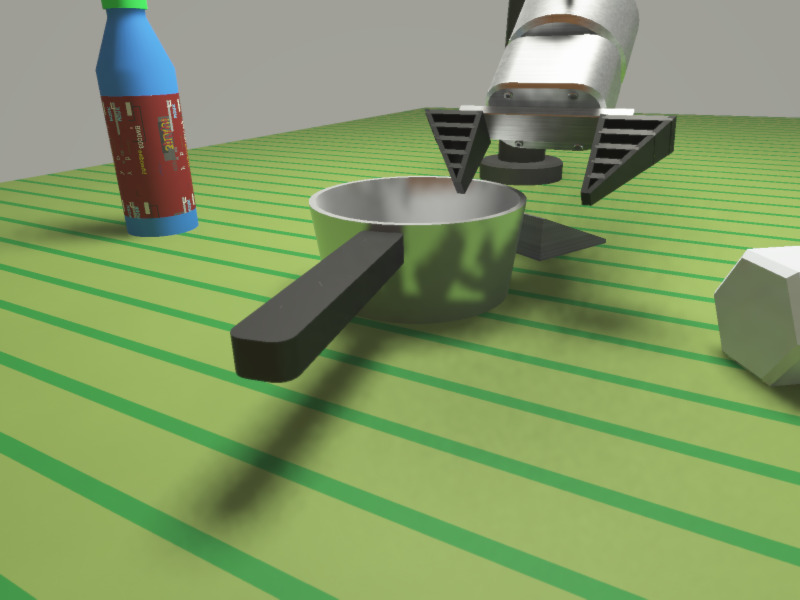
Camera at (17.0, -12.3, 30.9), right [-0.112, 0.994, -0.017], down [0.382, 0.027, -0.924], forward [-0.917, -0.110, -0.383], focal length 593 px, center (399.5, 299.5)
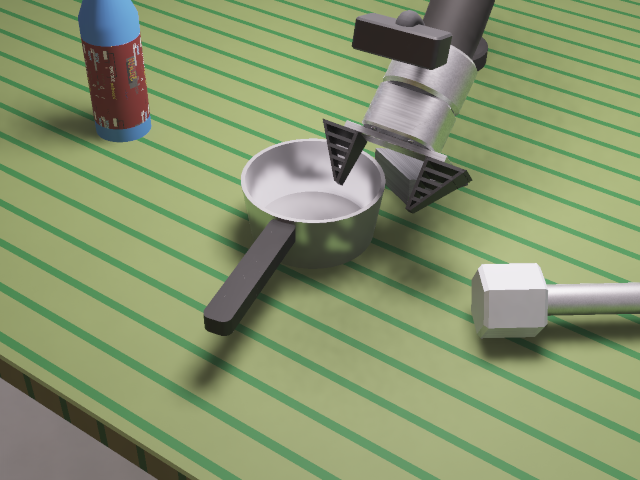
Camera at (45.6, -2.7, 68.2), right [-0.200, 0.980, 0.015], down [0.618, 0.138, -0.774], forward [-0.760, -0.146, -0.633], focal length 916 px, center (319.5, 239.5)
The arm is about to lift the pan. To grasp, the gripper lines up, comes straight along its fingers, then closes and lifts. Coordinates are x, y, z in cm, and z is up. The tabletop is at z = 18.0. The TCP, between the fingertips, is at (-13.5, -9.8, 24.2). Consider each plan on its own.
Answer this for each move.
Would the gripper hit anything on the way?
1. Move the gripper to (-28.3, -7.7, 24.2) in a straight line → No.
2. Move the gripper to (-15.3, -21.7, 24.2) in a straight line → No.
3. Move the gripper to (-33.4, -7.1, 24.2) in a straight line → No.
